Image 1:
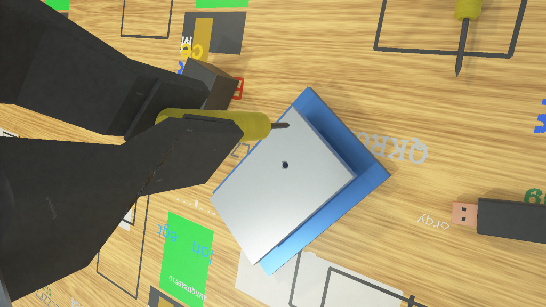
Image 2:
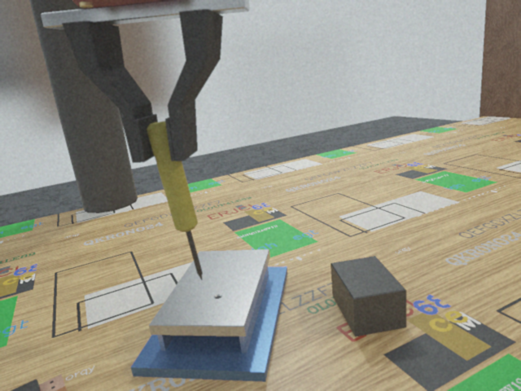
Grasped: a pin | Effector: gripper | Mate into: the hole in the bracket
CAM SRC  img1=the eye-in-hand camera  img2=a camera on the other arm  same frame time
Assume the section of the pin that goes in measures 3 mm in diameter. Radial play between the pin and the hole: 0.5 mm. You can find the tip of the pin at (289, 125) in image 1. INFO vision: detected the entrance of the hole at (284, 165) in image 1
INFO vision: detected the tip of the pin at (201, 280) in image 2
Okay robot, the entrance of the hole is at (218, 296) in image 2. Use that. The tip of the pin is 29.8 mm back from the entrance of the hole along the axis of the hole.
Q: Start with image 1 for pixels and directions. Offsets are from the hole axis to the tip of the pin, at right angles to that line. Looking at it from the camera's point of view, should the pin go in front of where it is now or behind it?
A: behind
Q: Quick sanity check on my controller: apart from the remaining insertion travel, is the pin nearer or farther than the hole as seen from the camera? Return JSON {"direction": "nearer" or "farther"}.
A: {"direction": "nearer"}
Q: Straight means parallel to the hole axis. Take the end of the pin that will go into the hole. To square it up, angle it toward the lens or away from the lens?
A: Toward the lens
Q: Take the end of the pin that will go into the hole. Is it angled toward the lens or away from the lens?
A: Away from the lens
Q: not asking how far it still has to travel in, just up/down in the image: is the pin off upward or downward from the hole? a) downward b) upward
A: b
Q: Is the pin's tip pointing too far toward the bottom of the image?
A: No
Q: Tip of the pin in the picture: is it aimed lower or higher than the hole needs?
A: higher
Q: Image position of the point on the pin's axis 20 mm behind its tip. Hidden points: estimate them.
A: (271, 125)
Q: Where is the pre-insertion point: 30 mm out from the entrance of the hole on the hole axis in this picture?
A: (258, 168)
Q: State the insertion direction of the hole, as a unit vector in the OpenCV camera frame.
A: [0.51, -0.03, 0.86]
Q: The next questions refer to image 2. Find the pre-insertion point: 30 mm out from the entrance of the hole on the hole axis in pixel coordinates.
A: (210, 254)
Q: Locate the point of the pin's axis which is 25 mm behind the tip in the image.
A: (190, 238)
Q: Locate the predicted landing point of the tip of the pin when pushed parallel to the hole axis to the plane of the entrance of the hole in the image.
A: (210, 326)
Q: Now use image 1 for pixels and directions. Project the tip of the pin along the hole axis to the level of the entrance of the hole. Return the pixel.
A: (312, 127)
